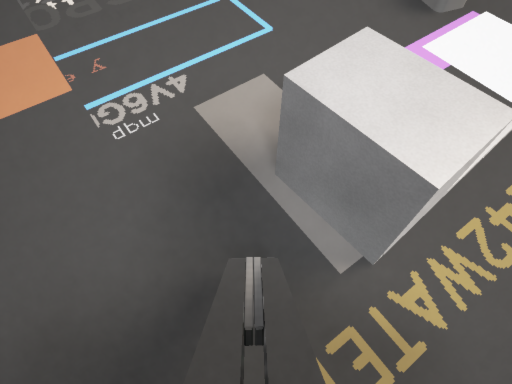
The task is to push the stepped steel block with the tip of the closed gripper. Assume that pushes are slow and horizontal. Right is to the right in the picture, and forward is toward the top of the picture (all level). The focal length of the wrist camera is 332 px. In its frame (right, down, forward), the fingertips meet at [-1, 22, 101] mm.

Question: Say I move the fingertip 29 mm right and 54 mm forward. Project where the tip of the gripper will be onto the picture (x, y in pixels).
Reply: [326, 132]

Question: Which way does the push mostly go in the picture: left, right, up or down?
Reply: up

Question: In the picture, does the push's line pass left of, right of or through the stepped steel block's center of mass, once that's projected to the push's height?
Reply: Left of it

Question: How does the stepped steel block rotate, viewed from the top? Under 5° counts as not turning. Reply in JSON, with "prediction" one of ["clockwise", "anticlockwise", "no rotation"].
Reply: {"prediction": "clockwise"}
